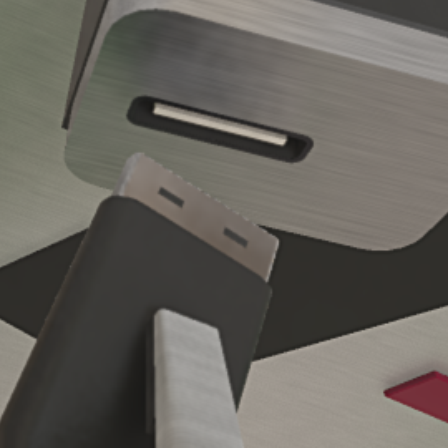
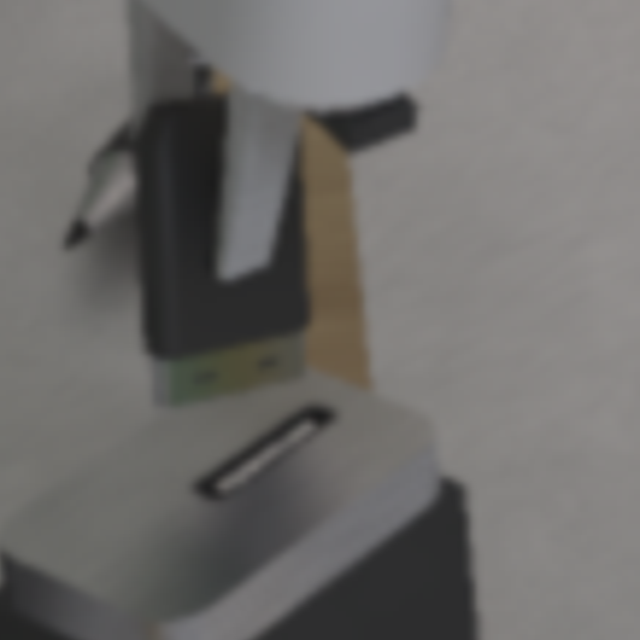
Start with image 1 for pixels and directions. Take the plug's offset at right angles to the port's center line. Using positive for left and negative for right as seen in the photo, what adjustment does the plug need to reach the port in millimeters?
-2.4 mm
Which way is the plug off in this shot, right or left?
It's off to the left.
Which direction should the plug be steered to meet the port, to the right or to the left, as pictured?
It should be steered to the right.
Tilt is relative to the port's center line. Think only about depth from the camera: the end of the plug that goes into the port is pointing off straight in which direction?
Toward the camera
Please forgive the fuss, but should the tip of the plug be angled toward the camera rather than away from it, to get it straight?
No
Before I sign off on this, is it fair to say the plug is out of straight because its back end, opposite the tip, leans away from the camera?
Yes
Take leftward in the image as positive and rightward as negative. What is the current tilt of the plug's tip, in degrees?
-17°
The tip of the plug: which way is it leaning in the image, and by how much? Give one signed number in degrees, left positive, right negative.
-17°
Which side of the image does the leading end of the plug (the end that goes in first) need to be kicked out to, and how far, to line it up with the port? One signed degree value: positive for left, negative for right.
17°
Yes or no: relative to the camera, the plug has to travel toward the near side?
Yes
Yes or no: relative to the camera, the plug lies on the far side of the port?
Yes
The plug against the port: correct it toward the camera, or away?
toward the camera
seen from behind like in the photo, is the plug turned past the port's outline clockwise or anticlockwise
clockwise
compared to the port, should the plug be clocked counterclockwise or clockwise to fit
counterclockwise
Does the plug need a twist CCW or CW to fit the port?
It needs a 14° twist CCW.
